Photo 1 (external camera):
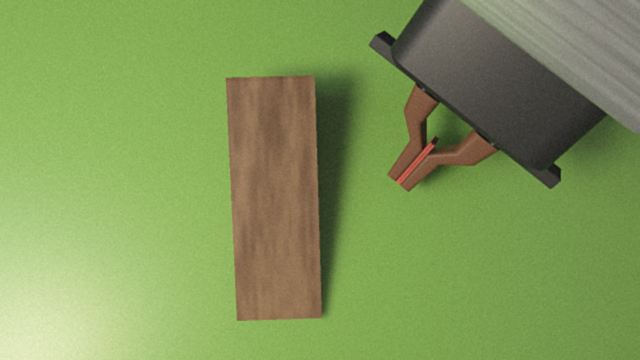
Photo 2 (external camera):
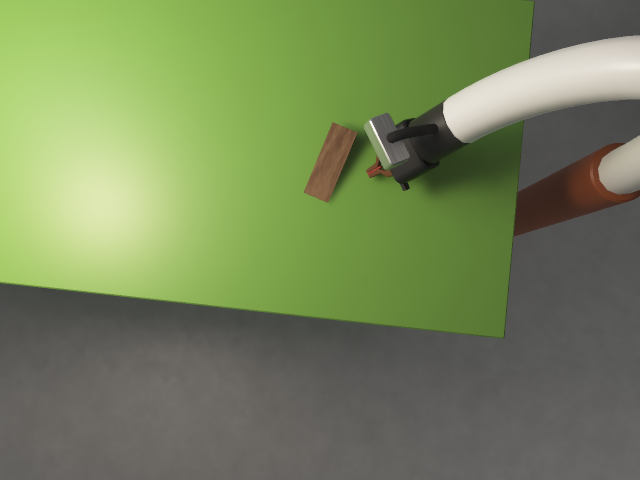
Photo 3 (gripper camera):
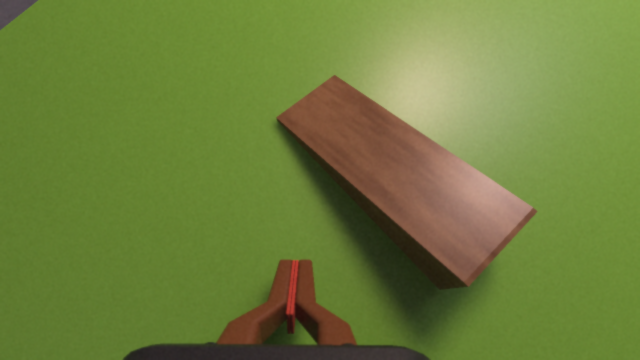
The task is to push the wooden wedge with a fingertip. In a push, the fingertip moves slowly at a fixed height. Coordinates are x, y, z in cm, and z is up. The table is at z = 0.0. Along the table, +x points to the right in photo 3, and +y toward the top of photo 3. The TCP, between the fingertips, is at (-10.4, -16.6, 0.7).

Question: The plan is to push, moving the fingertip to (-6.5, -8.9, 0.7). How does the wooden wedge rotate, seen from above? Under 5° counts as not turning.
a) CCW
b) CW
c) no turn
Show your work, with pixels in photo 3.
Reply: The push goes from (295, 268) to (379, 107).
In photo 3, it goes mostly up.
The center of mass is at (408, 185).
The push's line passes left of the center of mass.
Pushing up, left of the center of mass, turns it clockwise.
Answer: b

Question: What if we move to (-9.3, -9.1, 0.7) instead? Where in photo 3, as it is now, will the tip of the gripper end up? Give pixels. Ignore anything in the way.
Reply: (322, 112)

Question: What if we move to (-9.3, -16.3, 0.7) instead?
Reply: (323, 260)

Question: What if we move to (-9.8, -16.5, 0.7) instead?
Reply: (311, 265)
